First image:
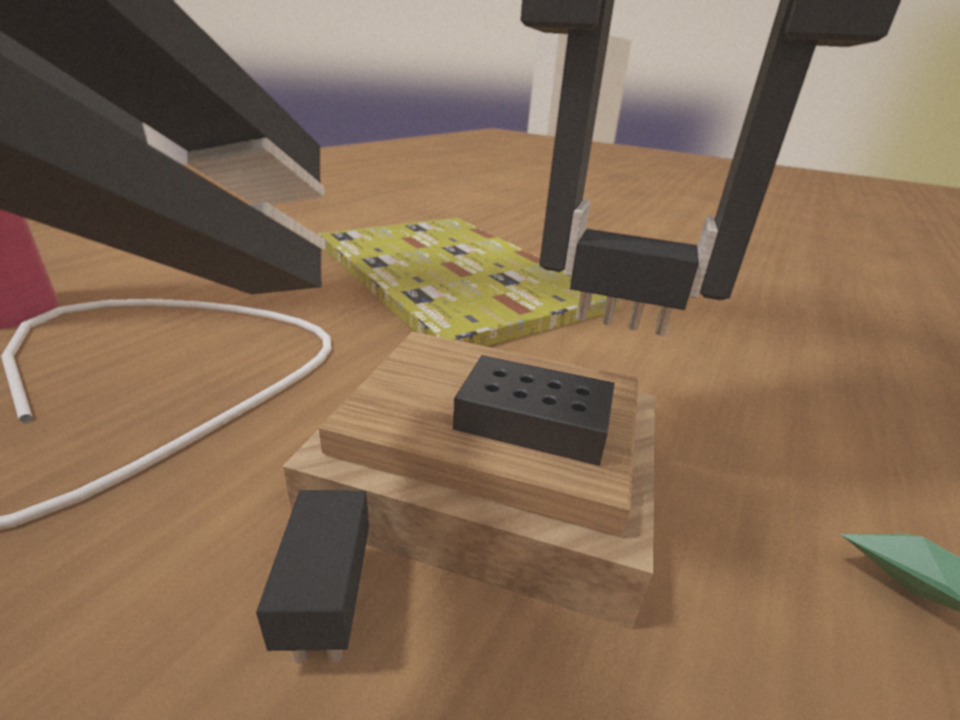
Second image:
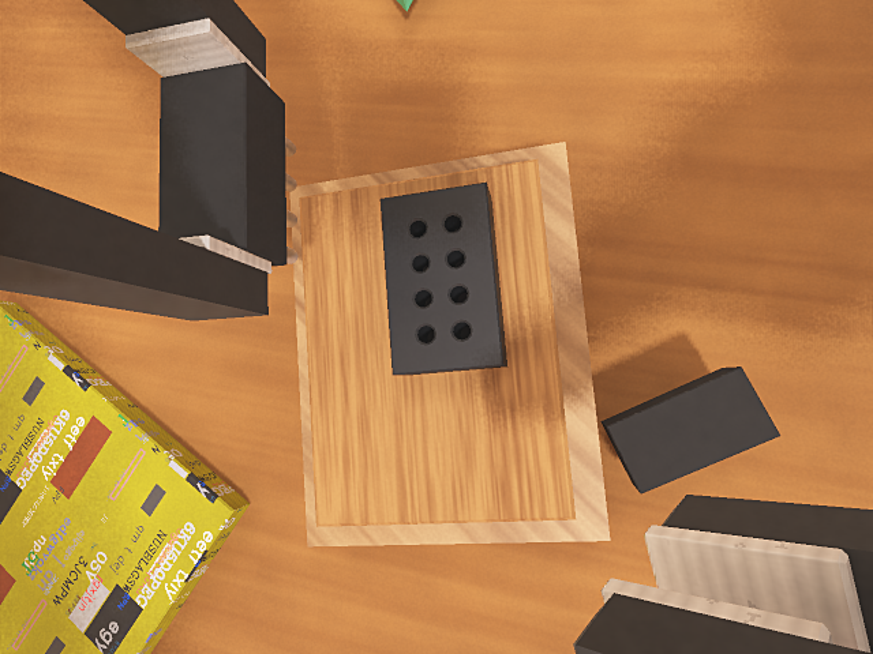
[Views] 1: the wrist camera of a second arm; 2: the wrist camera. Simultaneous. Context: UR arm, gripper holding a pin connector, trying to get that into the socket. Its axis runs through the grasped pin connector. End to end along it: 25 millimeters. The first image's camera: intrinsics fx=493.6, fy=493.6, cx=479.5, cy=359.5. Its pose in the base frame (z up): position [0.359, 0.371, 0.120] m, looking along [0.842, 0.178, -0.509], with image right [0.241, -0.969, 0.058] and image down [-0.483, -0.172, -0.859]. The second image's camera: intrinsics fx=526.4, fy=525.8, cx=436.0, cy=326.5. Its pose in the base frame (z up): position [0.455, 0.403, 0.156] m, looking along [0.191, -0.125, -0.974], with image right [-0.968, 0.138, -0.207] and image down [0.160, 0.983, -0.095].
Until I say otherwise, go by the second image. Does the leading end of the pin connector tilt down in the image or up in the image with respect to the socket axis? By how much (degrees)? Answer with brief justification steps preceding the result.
Leading end at (273, 204)
20 mm back along its center line: (217, 169)
If it were straight, that would be at (217, 169)
The difference has a component of 0.0 px down in the image
At about 5.32 px/mm, that's 0.0 / 5.32 = 0.0 mm
Its rear end leans asin(0.0 / 20) = 0° that way
Answer: 0°

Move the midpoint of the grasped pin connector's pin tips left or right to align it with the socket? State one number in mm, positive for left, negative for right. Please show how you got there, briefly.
Leading end at (273, 204), socket at (439, 278)
Gap along the axis ≈ 9.8 mm
Pushed straight in, it lands at (294, 218)
Its miss has a component of 145.2 px left
Scale that way ≈ 4.16 px/mm
Offset = 145.2 / 4.16 = 34.9 mm
Answer: -34.9

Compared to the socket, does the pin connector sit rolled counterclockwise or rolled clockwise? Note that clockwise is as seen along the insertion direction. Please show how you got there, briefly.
Across its leading end, its midline runs from (273, 146) to (274, 263)
Matched to the socket, that would run from (271, 147) to (276, 263)
So it's rolled about 2° clockwise
Answer: clockwise

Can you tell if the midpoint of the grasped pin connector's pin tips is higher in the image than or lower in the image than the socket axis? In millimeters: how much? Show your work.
Leading end at (273, 204), socket at (439, 278)
Gap along the axis ≈ 9.8 mm
Pushed straight in, it lands at (294, 218)
Its miss has a component of 68.3 px up in the image
Scale that way ≈ 4.29 px/mm
Offset = 68.3 / 4.29 = 15.9 mm
Answer: higher, 15.9 mm
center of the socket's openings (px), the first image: (537, 388)
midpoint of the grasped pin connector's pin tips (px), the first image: (621, 320)
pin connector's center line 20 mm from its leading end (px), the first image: (634, 259)
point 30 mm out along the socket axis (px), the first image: (552, 288)
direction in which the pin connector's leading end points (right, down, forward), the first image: [-0.06, 0.86, 0.51]
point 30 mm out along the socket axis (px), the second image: (402, 245)
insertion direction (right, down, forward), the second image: [0.21, 0.09, 0.97]
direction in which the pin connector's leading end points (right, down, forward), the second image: [0.21, 0.09, 0.97]
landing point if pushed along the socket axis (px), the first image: (614, 347)
